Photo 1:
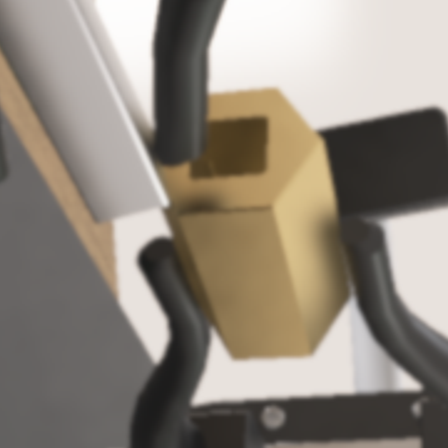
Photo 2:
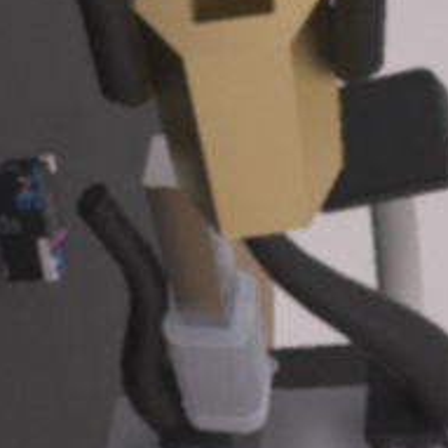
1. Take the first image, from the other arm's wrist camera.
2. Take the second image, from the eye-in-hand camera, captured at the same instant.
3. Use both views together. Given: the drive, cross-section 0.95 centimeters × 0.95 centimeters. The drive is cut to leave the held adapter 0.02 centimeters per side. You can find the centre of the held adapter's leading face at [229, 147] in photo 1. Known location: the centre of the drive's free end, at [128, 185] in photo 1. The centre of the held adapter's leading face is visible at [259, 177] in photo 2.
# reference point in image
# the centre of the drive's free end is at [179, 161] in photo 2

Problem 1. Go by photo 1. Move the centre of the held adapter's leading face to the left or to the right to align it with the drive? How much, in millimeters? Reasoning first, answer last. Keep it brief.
Leading end at [229, 147], drive at [128, 185]
Gap along the axis ≈ 3.0 mm
Pushed straight on, it lands at [223, 131]
Its miss has a component of 108.7 px to the right
Scale that way ≈ 8.15 px/mm
Offset = 108.7 / 8.15 = 13.3 mm
Answer: 13.3 mm left

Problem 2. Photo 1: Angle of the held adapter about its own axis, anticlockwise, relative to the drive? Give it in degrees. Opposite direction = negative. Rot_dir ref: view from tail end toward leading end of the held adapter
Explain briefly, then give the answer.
Across its leading end, its midline runs from [144, 154] to [316, 139]
Matched to the drive, that would run from [144, 167] to [314, 126]
So it's rolled about 11° anticlockwise
Answer: 11

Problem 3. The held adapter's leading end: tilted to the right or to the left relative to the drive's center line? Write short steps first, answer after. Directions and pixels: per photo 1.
Leading end at [229, 147]
30 mm back along its center line: [268, 281]
If it were straight, that would be at [274, 277]
The difference has a component of 6.9 px to the left
At about 6.81 px/mm, that's 6.9 / 6.81 = 1.0 mm
Its tail end leans asin(1.0 / 30) = 2° that way, so its leading end points to the right
Answer: Right

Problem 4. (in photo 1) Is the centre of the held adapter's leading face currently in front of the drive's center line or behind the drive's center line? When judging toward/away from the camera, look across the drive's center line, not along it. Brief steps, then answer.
Photo 1: leading end at [229, 147], drive at [128, 185]
Photo 2: leading end at [259, 177], drive at [179, 161]
Let g be the gap along the axis, d the offset away from photo 1's camera, and s the offset to the right in photo 1
s ≈ 13.3 mm
In photo 1 it looks 1.1 mm out along the axis: 0.67 g - 0.74 d + 0.05 s = 1.1
In photo 2 it looks 10.7 mm across the axis (right is positive): -0.47 d + 0.88 s = 10.7
Solving: g = 3.0 mm, d = 2.1 mm
Answer: Behind
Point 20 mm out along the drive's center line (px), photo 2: [160, 68]
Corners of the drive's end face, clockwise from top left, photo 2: [153, 135], [215, 137], [206, 188], [142, 185]
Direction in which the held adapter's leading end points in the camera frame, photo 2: [0.09, 0.55, 0.83]
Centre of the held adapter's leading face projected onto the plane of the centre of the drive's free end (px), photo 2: [261, 189]

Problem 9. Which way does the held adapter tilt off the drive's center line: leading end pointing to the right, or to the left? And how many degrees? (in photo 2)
1° right
